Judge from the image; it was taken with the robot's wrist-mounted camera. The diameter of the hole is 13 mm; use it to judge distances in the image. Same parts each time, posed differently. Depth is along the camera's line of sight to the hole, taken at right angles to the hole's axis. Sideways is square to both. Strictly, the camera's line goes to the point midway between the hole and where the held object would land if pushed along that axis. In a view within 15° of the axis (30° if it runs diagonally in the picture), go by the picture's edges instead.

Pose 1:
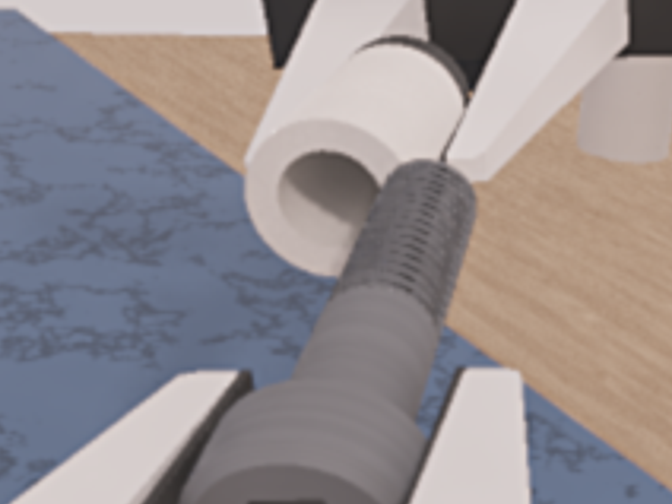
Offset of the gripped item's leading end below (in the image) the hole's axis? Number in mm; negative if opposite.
0
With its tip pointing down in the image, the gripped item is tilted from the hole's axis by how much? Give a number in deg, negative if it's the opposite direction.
-5
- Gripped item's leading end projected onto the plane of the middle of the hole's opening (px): [432, 197]
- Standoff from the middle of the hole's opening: 1 mm

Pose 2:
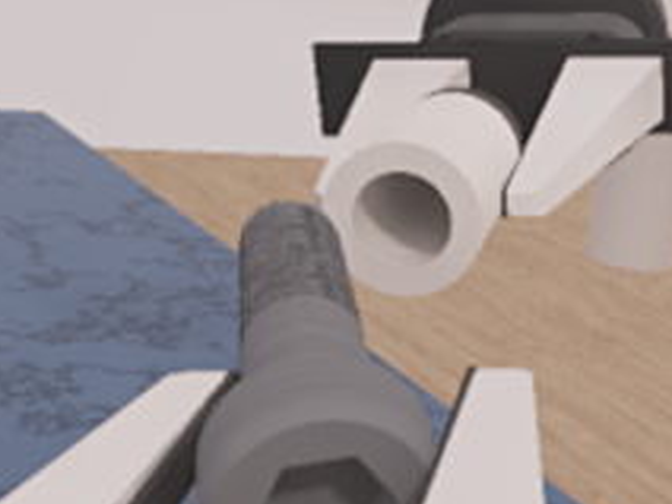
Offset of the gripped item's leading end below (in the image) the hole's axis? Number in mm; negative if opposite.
0
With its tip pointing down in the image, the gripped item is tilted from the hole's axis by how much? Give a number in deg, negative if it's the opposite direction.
-4
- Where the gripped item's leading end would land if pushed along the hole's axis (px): [313, 223]
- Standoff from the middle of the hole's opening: 10 mm

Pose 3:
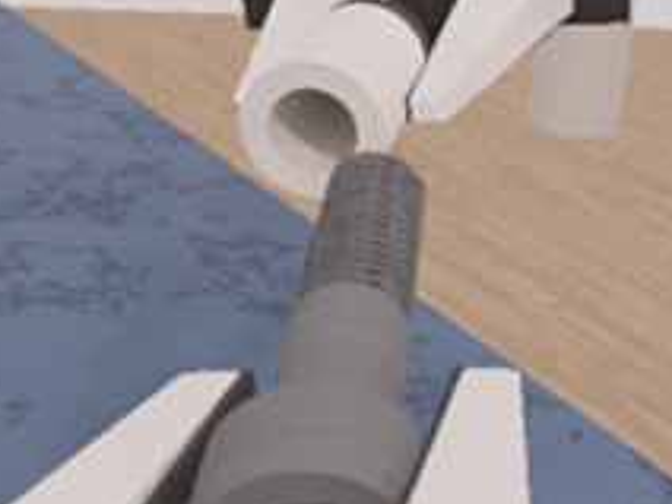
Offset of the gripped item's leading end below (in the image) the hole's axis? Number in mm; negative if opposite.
-2
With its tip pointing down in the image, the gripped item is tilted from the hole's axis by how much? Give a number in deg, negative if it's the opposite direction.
-6
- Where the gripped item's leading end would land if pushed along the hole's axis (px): [418, 116]
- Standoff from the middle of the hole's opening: 30 mm

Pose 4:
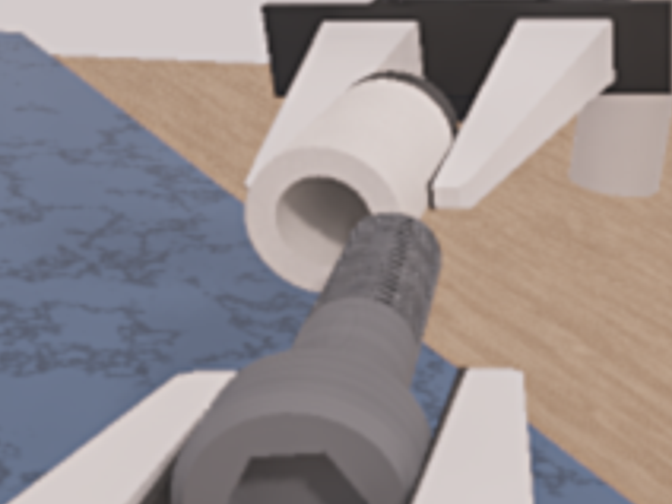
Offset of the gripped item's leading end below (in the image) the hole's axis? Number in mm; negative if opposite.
0
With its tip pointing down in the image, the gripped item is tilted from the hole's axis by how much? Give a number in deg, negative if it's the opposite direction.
3
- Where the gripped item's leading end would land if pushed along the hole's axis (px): [413, 224]
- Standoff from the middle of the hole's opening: 11 mm

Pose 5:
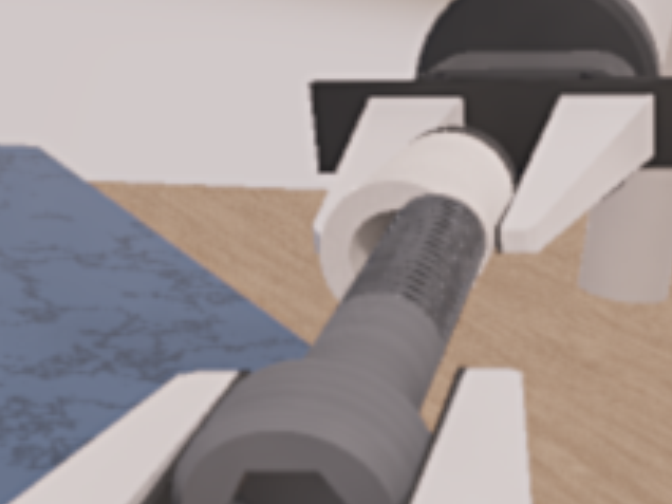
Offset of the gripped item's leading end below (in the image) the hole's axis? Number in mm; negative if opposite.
-5
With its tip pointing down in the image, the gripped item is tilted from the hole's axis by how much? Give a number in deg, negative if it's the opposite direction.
-6
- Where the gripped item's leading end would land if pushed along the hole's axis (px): [453, 218]
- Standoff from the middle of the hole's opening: 9 mm

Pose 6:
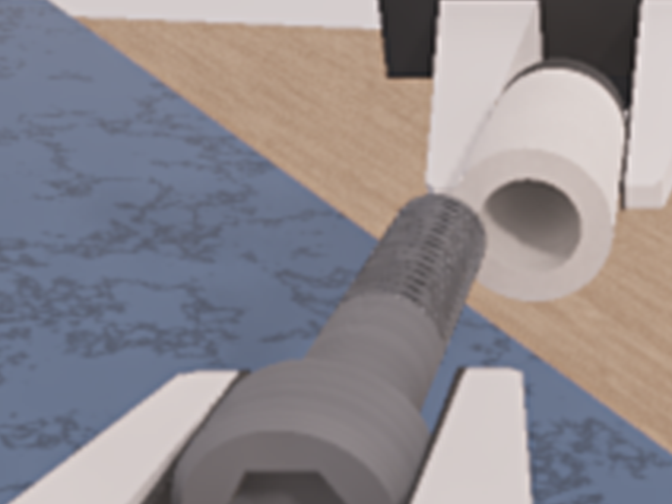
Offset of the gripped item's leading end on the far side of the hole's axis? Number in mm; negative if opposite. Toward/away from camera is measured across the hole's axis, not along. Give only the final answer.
5
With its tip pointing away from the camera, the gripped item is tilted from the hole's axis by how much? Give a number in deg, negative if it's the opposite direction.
2
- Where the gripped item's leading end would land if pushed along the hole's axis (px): [444, 229]
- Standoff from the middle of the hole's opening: 2 mm

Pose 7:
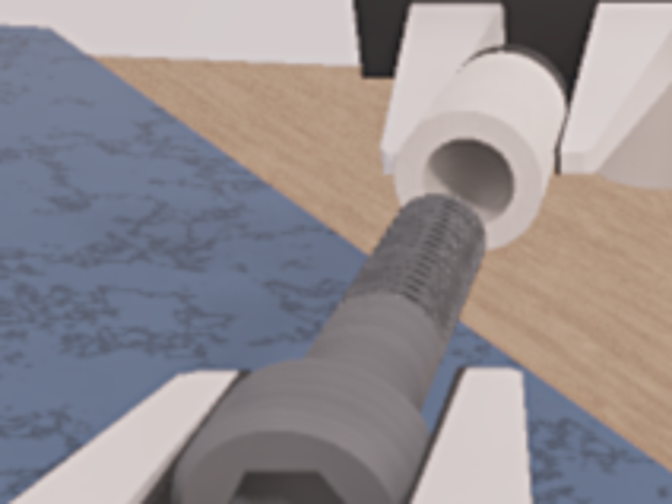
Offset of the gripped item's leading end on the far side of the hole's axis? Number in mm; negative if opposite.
0
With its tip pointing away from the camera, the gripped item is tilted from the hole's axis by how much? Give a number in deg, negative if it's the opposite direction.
0
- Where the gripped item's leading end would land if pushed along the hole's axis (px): [468, 182]
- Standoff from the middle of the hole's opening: 21 mm

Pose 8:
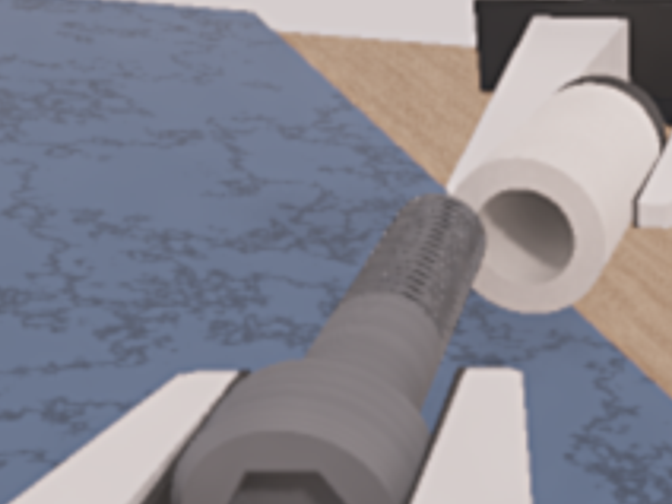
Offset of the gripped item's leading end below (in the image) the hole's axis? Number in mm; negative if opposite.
-1
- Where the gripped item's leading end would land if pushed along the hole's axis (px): [448, 229]
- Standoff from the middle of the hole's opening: 3 mm
